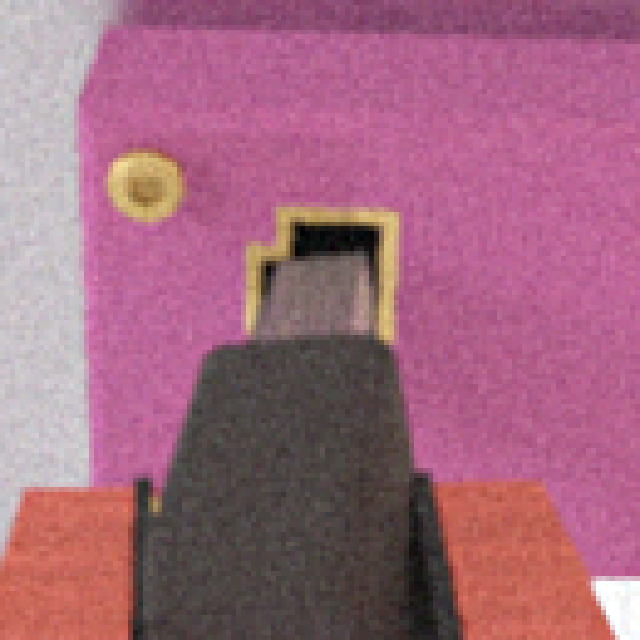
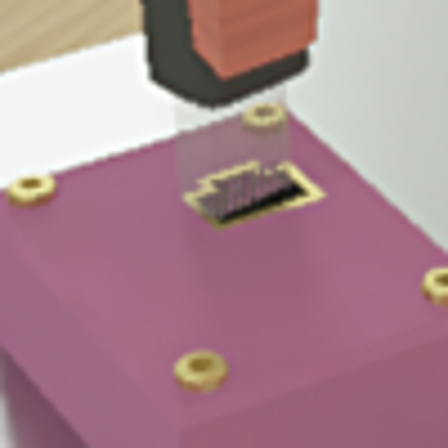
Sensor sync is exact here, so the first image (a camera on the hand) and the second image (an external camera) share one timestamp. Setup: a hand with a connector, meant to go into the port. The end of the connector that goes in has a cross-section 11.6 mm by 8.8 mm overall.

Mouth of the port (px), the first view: (334, 291)
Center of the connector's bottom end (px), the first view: (334, 323)
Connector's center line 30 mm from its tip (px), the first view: (286, 567)
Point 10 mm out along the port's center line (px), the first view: (330, 359)
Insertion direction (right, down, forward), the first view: [0.07, -0.45, 0.89]
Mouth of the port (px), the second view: (253, 196)
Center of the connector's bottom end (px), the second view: (236, 193)
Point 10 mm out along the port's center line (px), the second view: (251, 121)
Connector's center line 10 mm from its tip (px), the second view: (231, 115)
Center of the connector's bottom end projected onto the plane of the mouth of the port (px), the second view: (236, 202)
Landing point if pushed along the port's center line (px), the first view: (334, 316)
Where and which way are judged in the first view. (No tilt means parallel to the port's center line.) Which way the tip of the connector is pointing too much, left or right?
It points too much to the right.
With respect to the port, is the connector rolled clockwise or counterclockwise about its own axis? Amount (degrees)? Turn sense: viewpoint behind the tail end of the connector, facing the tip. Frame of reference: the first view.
Counterclockwise, 11°
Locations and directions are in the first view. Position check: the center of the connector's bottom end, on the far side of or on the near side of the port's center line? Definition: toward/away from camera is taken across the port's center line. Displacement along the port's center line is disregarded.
Far side
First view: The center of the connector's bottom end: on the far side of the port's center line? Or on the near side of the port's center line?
Far side
